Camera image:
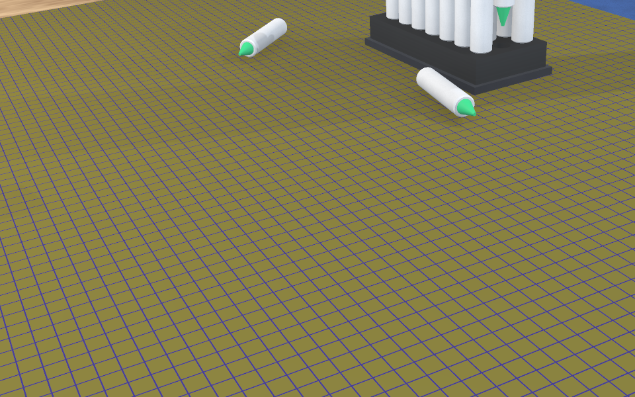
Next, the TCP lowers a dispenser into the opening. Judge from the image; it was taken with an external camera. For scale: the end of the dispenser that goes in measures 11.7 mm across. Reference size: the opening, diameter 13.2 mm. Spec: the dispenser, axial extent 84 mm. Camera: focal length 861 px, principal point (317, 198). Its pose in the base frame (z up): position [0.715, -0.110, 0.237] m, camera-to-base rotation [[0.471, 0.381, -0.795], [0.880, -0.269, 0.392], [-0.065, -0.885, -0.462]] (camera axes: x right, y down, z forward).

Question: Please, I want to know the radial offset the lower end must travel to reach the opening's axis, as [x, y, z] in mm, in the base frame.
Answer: [-1.1, 0.6, 0.0]

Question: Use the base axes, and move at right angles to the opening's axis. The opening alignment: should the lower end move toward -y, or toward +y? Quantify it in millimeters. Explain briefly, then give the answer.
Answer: Move to the right ≈ -0.2 mm, along [0.64, 0.77, 0.00]
Move further from the camera ≈ 1.2 mm, along [-0.77, 0.64, 0.00]
y: -0.2 × 0.77 + 1.2 × 0.64 = 0.6 mm
Answer: +y, 0.6 mm

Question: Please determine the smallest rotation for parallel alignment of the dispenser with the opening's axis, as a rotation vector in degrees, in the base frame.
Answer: [0, 0, 0]

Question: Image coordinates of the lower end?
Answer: (502, 25)

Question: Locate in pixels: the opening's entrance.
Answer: (501, 45)

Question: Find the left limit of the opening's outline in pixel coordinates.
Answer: (493, 45)

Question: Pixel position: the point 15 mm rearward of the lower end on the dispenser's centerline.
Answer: (503, 6)

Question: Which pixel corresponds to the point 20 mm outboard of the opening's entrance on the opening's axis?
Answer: (502, 20)

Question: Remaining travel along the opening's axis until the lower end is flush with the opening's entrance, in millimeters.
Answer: 15.9 mm

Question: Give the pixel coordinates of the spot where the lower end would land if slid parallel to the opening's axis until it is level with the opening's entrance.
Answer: (502, 46)
